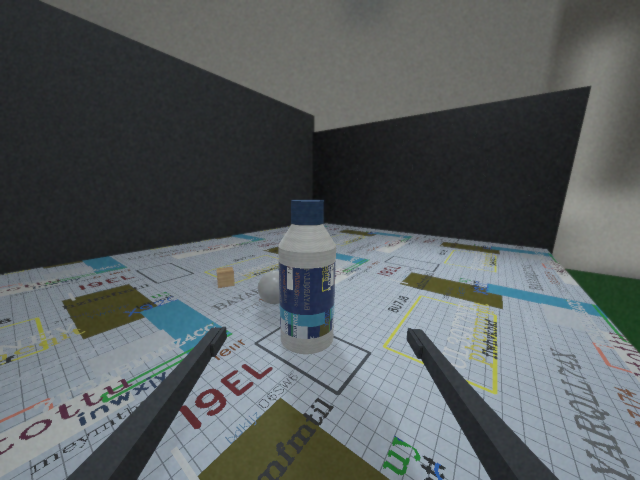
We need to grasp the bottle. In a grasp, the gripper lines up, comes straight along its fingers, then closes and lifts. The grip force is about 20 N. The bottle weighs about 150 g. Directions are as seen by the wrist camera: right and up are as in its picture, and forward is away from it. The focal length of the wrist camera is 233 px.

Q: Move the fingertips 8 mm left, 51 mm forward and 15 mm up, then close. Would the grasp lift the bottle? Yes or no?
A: No
